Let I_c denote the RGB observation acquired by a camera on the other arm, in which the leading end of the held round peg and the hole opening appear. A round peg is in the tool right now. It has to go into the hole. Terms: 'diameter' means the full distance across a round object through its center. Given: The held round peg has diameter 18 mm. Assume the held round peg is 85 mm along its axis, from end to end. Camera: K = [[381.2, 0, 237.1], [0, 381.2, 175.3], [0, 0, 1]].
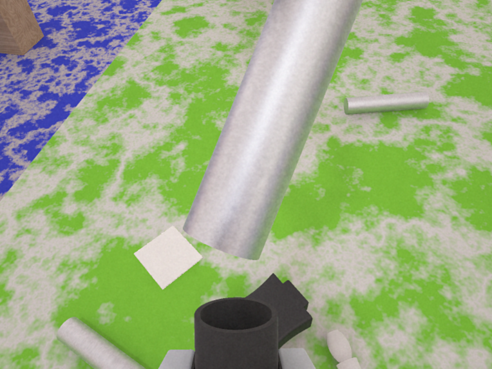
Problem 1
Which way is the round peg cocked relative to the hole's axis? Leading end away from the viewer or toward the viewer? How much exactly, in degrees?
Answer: Toward, 3 degrees
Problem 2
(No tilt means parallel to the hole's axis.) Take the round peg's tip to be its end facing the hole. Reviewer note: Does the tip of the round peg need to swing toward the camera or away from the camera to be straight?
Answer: The tip needs to swing 3° away from the camera.
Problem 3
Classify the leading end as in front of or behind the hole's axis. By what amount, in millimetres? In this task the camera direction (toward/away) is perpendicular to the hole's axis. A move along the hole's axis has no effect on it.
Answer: In front, 17.9 mm
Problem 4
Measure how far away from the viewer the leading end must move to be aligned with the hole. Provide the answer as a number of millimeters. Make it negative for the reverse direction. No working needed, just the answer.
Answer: 17.9
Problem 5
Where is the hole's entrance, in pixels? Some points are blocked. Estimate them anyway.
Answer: (236, 313)
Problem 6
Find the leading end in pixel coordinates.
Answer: (221, 242)
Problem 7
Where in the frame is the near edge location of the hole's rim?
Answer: (236, 329)
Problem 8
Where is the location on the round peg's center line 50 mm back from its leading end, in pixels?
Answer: (306, 30)
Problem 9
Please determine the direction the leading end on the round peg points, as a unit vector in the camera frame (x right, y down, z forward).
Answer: [-0.37, 0.93, -0.01]
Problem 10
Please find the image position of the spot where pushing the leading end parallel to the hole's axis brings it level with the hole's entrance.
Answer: (222, 347)
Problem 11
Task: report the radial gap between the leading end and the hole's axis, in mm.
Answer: 18.2 mm
